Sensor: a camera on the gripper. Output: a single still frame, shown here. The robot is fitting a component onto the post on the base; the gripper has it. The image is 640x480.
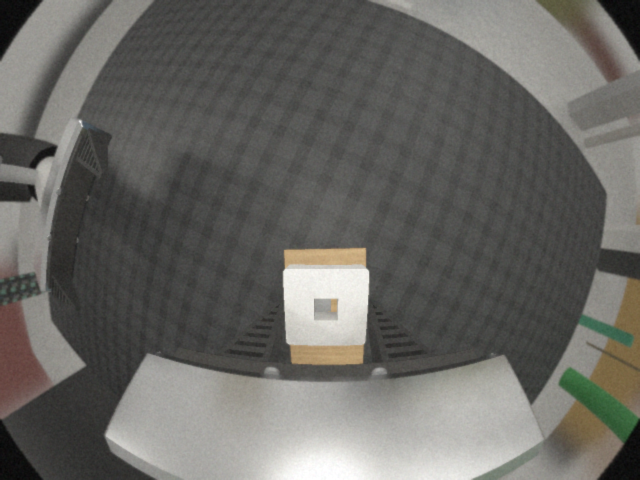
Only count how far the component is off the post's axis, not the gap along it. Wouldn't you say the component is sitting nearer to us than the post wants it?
Yes
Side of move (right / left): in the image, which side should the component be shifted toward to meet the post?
Left
